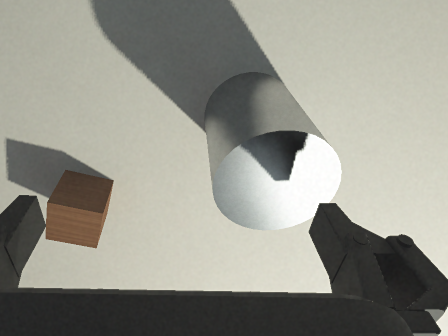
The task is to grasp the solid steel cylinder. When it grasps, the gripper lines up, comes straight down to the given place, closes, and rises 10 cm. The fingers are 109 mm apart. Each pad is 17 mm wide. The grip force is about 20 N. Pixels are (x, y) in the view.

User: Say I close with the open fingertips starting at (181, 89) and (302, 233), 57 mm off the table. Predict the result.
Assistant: It's held firmly, and lifts cleanly.
